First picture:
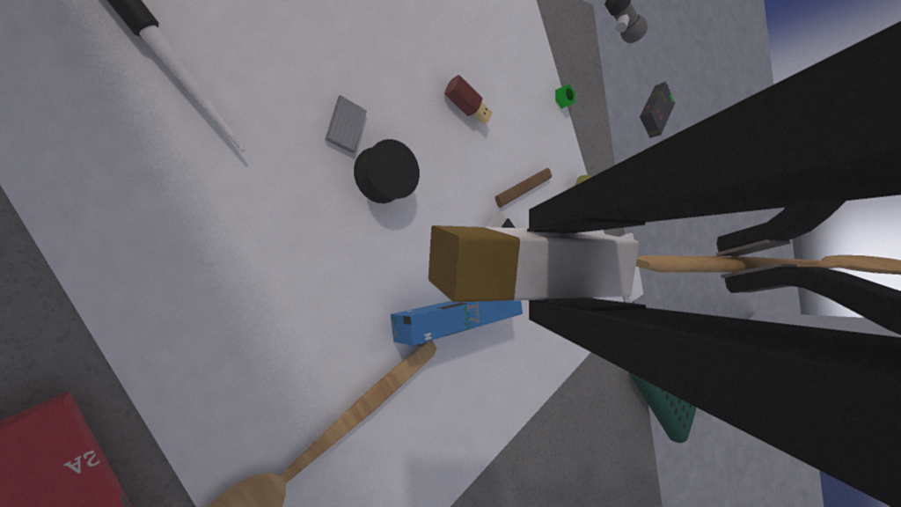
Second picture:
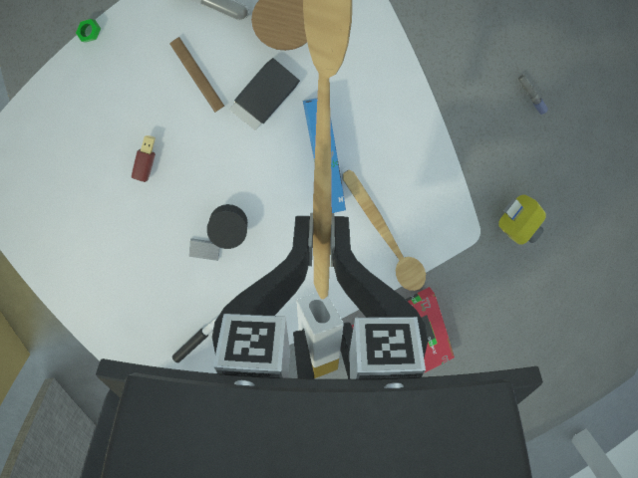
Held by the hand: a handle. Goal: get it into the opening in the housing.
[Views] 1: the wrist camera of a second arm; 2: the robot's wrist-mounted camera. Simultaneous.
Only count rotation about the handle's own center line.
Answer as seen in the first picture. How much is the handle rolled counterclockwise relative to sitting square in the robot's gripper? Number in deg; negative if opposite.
-24
